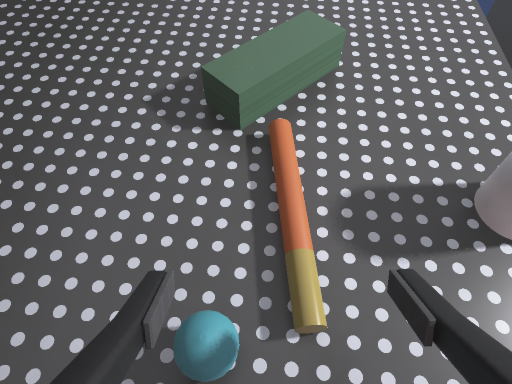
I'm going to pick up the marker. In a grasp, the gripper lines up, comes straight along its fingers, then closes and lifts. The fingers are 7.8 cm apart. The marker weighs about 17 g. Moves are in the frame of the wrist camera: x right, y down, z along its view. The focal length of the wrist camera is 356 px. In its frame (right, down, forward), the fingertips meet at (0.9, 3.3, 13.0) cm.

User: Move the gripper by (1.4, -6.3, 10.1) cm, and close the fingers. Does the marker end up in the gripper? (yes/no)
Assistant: no

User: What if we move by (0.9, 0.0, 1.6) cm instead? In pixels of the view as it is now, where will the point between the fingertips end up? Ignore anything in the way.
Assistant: (301, 272)

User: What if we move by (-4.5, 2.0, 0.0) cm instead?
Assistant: (158, 337)

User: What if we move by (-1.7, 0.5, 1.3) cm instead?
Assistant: (236, 285)

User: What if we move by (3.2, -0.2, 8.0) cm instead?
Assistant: (325, 244)
